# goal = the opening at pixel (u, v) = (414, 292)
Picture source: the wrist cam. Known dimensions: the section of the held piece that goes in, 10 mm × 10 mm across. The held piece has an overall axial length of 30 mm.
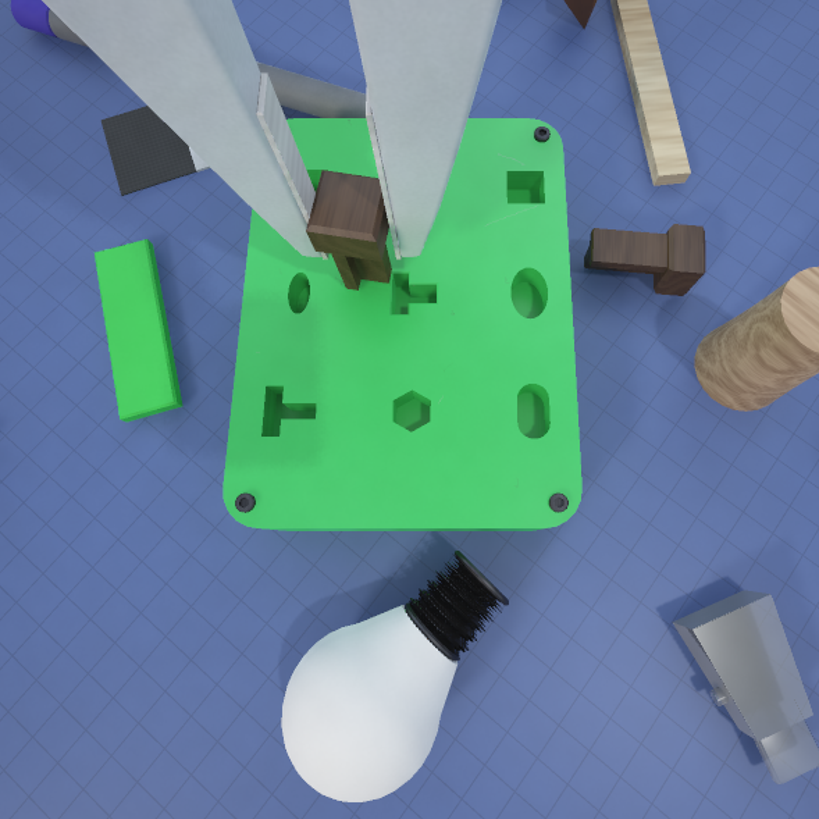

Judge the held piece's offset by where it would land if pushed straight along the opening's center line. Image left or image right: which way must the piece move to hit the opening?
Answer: Image right
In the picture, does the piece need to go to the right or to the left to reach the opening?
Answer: It needs to go to the right.
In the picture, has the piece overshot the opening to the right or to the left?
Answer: It has overshot to the left.
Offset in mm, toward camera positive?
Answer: -7.4 mm
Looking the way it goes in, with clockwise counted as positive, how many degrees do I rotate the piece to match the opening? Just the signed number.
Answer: -10
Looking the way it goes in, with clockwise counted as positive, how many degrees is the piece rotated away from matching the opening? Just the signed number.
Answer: +10
